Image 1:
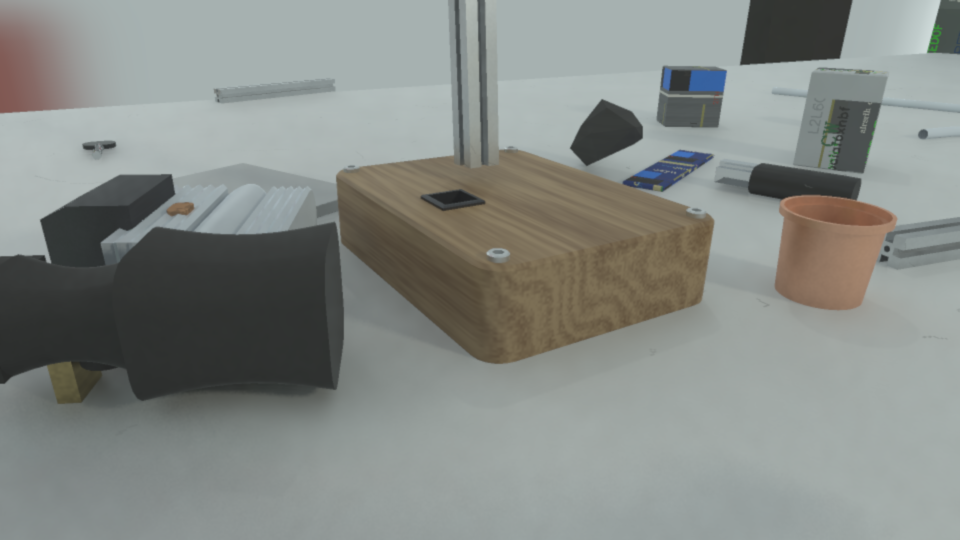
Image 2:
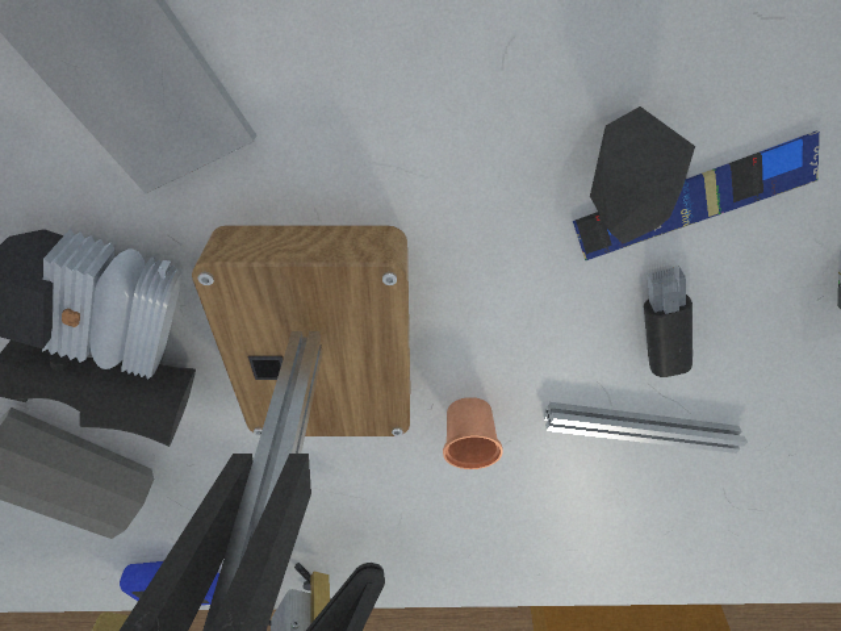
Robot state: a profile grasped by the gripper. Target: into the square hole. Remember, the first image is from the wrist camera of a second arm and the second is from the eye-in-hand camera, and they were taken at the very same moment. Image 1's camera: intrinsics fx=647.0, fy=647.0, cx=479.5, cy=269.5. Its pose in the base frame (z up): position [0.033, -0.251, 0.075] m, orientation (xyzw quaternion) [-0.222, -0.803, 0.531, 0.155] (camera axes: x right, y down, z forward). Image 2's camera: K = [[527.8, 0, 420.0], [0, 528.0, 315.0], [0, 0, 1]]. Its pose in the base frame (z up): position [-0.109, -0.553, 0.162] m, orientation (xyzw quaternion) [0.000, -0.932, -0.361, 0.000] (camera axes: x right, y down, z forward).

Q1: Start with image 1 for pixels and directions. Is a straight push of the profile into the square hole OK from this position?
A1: Not yet. Tilt the profile's tail end 2.1° right and 4.1° to the near side, pivoting on its leading end. Move the profile 6.8 mm left and 25.0 mm to the near side. Then guide it straight in.

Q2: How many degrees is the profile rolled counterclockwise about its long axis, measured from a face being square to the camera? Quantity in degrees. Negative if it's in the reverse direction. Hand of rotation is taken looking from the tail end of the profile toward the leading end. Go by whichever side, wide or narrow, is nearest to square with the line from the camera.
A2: 30.8
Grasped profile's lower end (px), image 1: [476, 164]
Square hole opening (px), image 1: [452, 197]
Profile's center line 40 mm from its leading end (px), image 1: [472, 25]
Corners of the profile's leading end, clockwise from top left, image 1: [454, 164], [481, 160], [499, 164], [470, 168]
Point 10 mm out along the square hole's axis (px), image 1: [452, 161]
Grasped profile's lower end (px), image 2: [307, 342]
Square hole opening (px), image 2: [268, 369]
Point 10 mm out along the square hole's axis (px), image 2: [262, 389]
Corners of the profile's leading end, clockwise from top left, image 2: [291, 331], [319, 331], [322, 352], [295, 352]
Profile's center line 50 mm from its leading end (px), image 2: [278, 456]
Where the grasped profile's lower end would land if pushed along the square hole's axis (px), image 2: [308, 335]
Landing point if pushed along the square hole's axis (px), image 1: [476, 174]

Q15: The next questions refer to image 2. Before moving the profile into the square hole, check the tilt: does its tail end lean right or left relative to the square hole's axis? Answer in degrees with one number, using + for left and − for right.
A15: 1.3
